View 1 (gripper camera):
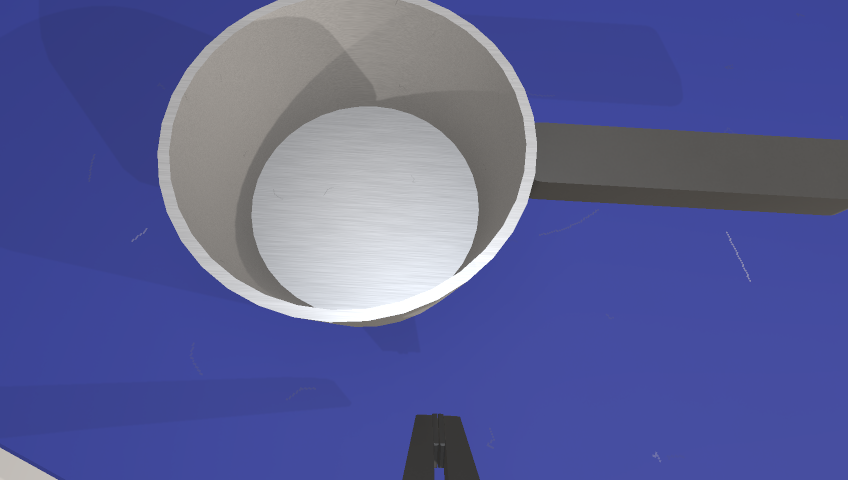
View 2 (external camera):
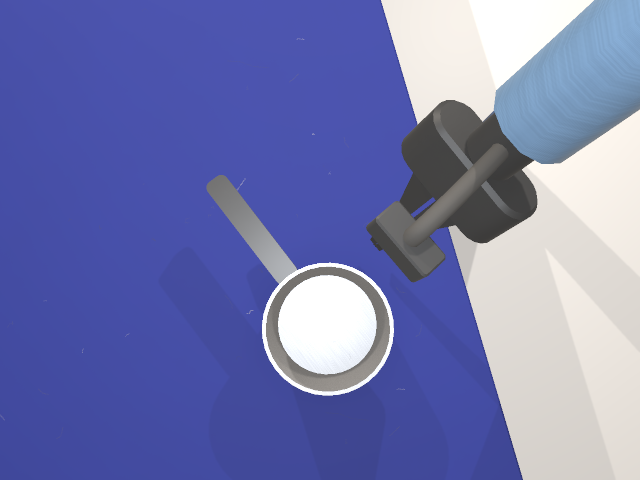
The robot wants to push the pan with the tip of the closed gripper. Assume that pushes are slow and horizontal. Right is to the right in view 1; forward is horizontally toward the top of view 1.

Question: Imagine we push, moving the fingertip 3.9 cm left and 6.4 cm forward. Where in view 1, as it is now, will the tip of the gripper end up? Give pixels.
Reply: (334, 246)

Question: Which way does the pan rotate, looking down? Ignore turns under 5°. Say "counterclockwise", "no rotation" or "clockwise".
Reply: clockwise

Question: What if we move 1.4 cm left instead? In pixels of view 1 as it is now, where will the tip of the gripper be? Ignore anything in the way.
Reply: (397, 424)

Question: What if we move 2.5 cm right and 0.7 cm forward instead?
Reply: (506, 404)

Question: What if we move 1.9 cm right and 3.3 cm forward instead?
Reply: (488, 327)
